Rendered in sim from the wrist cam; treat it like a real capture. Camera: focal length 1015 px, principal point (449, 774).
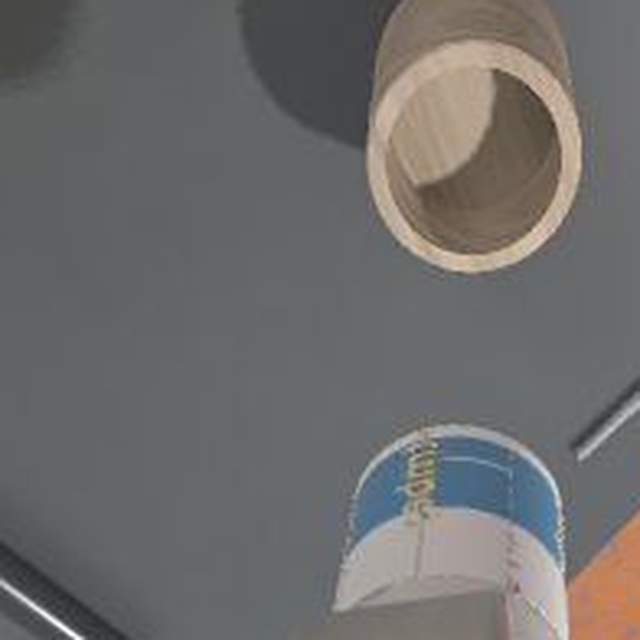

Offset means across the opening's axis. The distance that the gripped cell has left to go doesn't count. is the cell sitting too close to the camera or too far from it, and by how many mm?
too far from the camera, 13.1 mm

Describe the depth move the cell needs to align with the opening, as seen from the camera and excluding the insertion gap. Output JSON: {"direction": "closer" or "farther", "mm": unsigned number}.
{"direction": "closer", "mm": 13.1}

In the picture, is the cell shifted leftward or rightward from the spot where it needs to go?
It's shifted leftward.

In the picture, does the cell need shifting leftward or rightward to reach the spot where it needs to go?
It needs shifting rightward.

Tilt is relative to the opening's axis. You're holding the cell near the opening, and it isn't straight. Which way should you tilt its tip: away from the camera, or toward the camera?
toward

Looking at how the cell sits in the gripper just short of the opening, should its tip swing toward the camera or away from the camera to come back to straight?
Its tip should swing 5.0° toward the camera.

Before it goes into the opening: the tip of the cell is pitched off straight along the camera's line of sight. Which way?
Away from the lens
